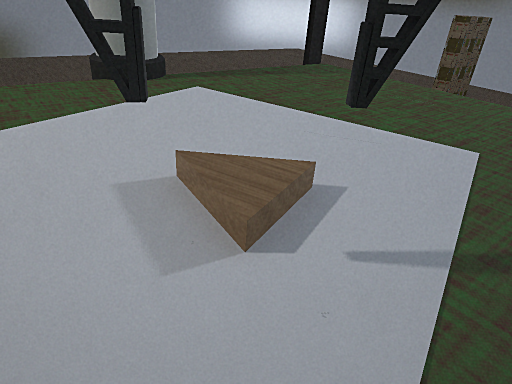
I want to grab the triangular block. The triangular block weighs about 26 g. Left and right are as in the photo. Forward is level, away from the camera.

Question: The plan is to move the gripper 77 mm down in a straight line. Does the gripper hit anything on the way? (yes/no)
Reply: yes
